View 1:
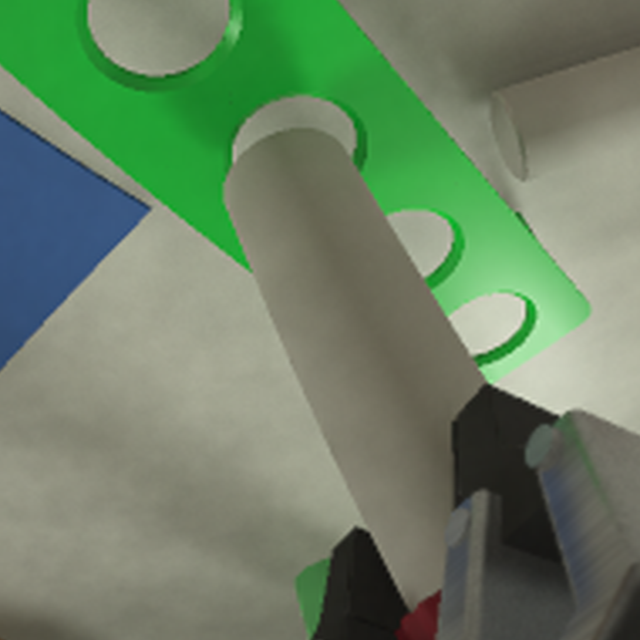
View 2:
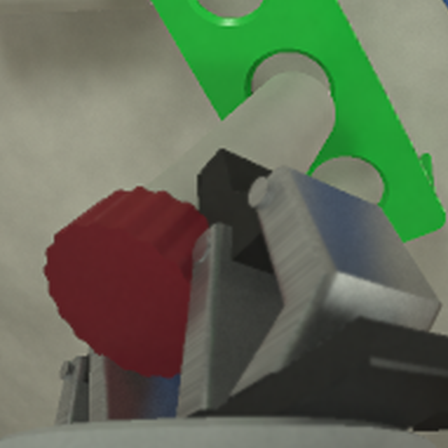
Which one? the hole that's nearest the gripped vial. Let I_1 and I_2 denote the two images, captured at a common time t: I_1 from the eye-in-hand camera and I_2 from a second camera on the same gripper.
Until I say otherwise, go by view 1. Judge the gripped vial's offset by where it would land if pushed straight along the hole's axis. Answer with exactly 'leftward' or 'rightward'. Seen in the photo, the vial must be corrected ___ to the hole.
rightward
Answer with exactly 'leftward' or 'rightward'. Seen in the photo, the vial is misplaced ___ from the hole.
leftward
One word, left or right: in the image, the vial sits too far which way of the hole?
left
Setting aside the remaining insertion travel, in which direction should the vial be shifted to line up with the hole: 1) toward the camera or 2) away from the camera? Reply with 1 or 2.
2
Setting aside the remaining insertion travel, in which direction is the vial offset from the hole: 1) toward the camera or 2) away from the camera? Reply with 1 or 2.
1
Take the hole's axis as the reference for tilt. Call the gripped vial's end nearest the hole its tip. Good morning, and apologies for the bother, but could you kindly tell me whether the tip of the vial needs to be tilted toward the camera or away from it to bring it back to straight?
Away
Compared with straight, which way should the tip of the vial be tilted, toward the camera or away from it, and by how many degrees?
Away from the camera, 5°
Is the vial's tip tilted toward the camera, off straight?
Yes.
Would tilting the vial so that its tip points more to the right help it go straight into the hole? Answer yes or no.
yes
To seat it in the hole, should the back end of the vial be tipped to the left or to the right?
left
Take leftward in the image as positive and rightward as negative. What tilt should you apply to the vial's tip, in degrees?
-7°
